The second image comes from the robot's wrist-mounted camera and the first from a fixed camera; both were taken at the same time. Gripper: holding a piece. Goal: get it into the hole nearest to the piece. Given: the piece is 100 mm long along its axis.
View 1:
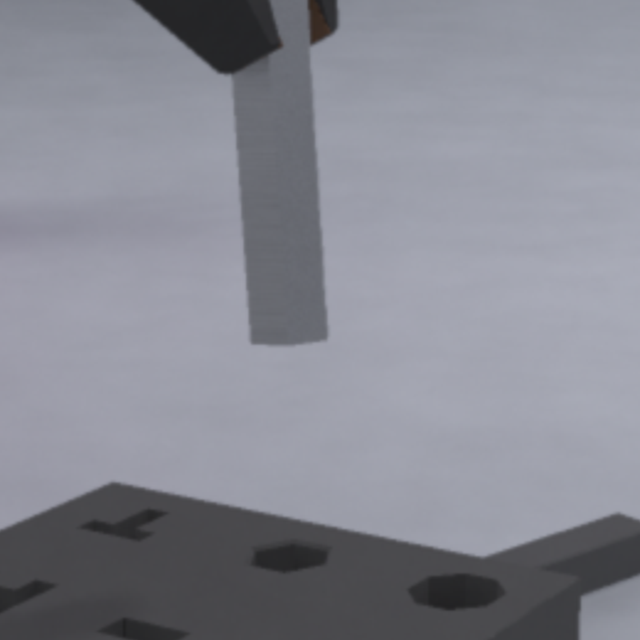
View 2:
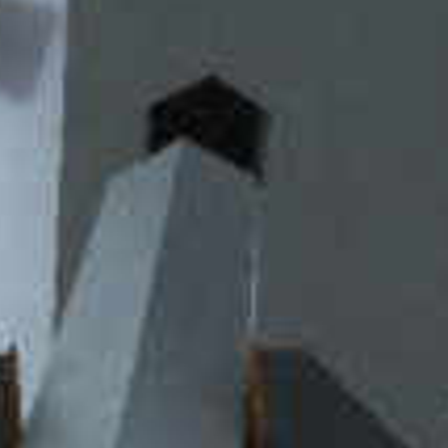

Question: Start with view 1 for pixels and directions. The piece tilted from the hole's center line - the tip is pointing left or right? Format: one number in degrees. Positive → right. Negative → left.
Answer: +2
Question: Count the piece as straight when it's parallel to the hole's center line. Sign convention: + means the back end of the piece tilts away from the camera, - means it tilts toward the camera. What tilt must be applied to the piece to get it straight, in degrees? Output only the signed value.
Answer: -5
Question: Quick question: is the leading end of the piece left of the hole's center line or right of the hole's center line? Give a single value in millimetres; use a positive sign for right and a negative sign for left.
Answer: +1.7
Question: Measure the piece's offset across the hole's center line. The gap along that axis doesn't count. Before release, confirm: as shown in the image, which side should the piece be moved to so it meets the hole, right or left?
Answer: Left
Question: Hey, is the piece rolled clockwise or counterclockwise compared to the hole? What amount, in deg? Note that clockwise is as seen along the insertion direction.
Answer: 4° counterclockwise
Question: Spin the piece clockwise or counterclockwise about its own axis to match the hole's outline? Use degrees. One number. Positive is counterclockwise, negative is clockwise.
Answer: -4
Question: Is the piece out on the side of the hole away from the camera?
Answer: Yes
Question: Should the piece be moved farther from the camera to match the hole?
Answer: No
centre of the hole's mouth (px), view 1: [289, 555]
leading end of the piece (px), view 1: [290, 338]
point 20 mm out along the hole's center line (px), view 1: [286, 472]
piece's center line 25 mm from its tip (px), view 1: [282, 227]
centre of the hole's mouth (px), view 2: [208, 145]
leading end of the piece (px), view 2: [184, 220]
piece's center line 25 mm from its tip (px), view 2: [171, 289]
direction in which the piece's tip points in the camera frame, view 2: [0.10, -0.31, 0.95]
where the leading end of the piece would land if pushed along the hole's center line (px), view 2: [183, 146]
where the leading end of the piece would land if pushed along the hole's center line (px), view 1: [296, 550]
